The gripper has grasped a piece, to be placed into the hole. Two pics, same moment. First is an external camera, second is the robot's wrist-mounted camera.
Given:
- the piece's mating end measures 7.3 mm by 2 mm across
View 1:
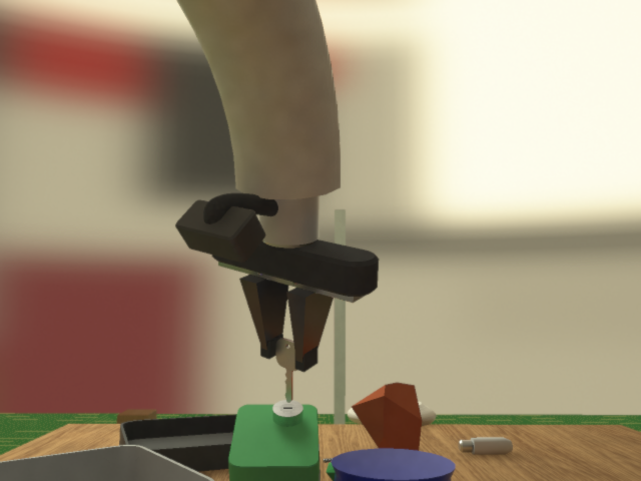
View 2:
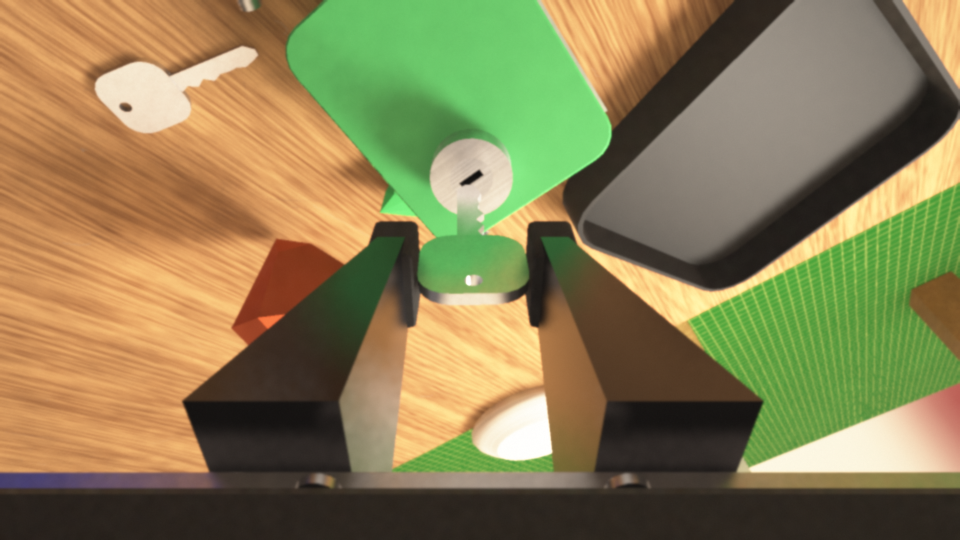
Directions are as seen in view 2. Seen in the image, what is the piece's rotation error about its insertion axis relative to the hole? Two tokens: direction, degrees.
clockwise 36
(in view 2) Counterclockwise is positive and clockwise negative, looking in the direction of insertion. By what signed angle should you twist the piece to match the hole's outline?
+36°
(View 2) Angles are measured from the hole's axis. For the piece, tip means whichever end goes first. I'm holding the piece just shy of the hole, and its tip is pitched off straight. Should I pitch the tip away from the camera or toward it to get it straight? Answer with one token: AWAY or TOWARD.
AWAY
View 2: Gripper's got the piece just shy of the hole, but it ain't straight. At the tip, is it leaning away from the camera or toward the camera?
Toward
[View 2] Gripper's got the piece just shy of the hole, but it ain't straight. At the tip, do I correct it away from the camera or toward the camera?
Away
